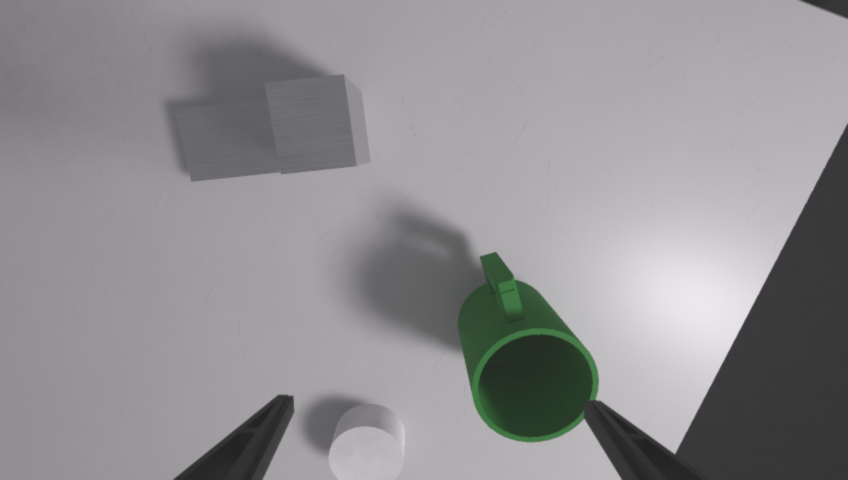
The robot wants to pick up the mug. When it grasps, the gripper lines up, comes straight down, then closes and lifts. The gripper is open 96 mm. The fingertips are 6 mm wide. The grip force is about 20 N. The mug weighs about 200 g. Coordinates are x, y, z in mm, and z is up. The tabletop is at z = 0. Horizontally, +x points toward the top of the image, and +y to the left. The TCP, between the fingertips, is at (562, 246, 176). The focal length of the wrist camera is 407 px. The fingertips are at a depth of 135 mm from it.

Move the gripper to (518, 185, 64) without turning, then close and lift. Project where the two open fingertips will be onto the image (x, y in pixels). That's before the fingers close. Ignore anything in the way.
(450, 355) and (603, 358)

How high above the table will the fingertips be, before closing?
64 mm

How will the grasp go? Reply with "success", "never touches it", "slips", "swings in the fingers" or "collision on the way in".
success
